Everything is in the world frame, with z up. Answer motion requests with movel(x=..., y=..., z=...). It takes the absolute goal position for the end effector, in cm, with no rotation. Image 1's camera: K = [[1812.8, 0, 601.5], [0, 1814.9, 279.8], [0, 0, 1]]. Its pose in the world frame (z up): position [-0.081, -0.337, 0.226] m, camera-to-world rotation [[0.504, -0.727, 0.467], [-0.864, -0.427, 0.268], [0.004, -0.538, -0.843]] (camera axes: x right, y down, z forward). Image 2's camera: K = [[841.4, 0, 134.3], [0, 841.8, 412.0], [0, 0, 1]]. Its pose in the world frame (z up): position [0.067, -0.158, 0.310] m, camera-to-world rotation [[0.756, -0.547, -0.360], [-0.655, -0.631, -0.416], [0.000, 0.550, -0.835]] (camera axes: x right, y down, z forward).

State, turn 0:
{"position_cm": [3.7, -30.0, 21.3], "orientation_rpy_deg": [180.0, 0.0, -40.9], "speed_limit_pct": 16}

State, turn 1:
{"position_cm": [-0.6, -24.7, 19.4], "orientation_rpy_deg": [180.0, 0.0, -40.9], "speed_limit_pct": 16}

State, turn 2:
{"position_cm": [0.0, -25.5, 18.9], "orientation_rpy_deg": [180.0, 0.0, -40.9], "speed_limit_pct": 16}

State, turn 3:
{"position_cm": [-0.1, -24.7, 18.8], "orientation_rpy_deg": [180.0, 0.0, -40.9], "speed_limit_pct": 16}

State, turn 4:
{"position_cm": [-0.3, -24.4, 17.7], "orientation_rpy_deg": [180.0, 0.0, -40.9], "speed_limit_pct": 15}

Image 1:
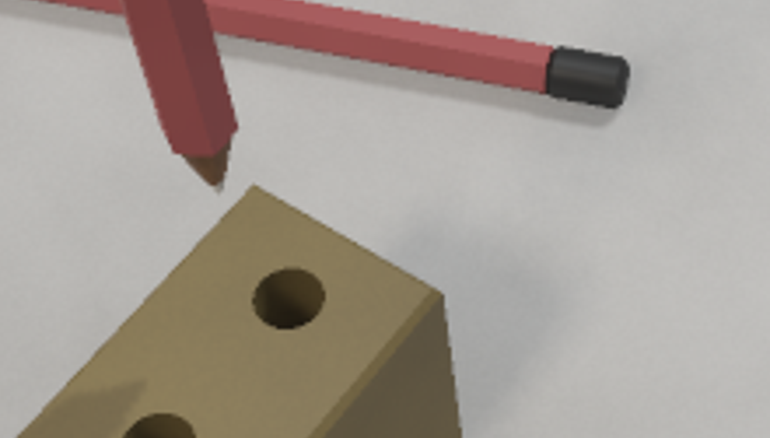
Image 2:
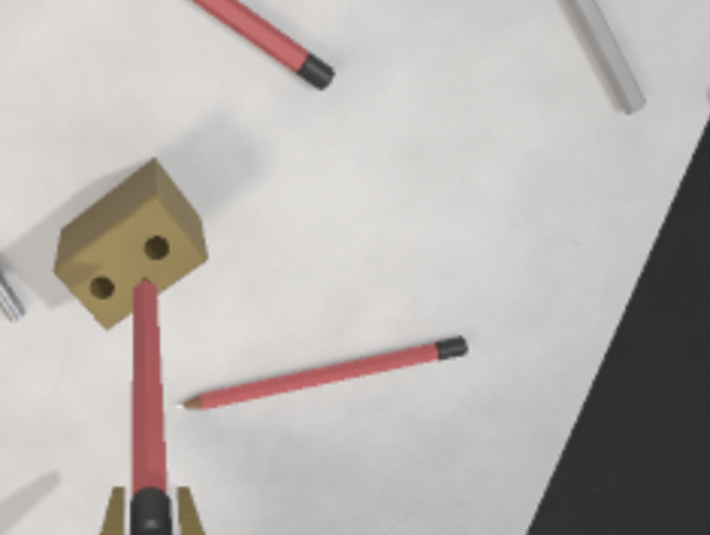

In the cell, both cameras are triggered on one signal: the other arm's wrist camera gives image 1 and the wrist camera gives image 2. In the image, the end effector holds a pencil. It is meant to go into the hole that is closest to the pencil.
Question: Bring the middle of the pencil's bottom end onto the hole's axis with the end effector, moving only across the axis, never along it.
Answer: movel(x=0.0, y=-24.7, z=17.7)

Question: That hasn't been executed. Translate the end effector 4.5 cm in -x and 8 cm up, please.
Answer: movel(x=-4.8, y=-24.4, z=25.7)

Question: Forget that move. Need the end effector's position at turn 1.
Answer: [-0.6, -24.7, 19.4]

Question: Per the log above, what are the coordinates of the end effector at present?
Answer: [-0.3, -24.4, 17.7]
